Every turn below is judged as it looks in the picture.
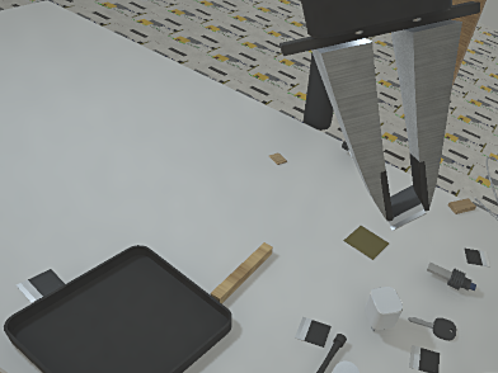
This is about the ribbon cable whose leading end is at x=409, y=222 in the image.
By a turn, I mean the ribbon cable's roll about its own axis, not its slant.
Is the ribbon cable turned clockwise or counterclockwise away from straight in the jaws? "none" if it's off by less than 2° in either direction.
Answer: Counterclockwise
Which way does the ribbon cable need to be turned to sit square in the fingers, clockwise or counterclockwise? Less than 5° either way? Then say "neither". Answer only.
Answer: Clockwise
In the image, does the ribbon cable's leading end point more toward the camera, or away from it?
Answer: Toward
